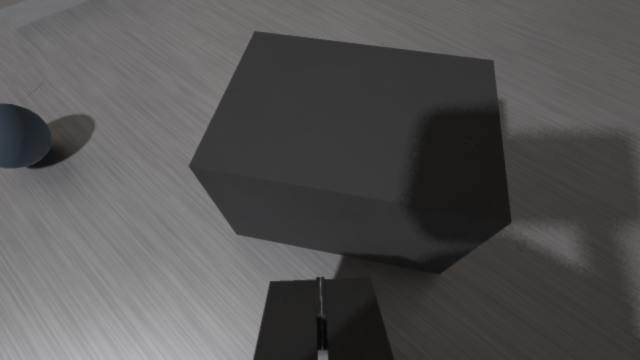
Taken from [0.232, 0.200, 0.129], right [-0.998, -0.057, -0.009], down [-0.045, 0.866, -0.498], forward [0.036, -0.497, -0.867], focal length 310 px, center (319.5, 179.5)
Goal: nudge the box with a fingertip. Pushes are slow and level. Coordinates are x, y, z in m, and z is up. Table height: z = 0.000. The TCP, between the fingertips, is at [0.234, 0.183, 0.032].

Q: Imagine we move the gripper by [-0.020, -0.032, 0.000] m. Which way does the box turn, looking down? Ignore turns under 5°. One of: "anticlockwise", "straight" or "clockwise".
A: anticlockwise

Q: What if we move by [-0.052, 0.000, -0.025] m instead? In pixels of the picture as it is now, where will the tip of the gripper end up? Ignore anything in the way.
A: [464, 313]

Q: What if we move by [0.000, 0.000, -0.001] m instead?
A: [320, 293]

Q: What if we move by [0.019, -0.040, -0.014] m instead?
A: [280, 191]

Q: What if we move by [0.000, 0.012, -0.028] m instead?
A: [319, 343]

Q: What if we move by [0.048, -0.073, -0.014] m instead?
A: [225, 125]

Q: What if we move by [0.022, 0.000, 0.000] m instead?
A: [247, 288]

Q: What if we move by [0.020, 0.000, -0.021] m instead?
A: [267, 299]
